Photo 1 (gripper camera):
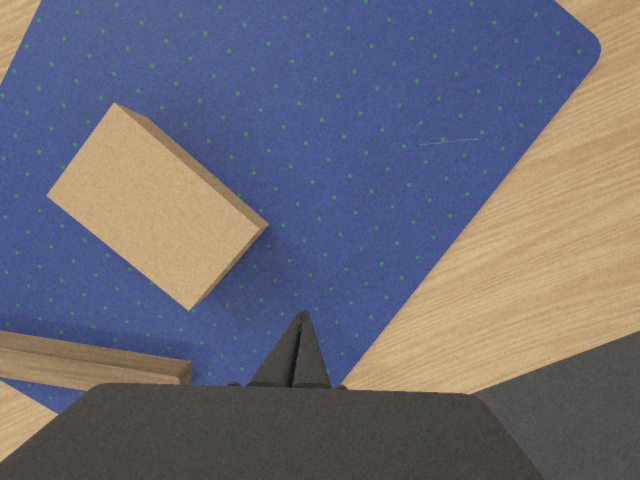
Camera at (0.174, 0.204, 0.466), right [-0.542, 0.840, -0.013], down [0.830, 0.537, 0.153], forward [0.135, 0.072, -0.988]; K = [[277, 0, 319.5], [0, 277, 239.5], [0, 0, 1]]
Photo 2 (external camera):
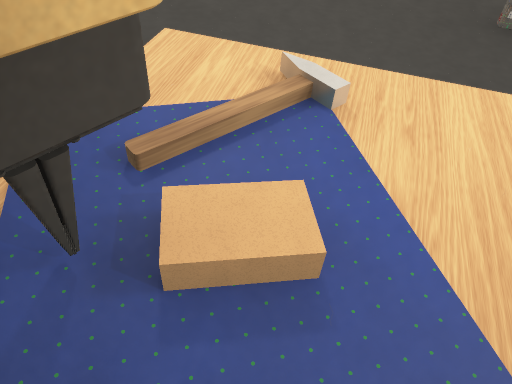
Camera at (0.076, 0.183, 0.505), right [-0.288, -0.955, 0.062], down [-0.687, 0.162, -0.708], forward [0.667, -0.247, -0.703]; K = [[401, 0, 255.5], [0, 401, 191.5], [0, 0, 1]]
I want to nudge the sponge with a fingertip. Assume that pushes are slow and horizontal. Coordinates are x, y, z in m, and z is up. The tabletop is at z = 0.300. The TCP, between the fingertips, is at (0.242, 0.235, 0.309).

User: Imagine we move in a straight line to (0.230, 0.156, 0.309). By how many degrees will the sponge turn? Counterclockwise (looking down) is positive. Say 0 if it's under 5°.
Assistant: 0

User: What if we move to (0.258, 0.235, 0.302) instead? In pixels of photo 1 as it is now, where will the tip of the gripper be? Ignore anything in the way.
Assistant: (291, 335)

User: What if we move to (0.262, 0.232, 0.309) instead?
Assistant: (283, 344)

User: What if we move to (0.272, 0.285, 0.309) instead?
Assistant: (346, 400)

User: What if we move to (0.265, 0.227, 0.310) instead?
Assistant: (272, 345)
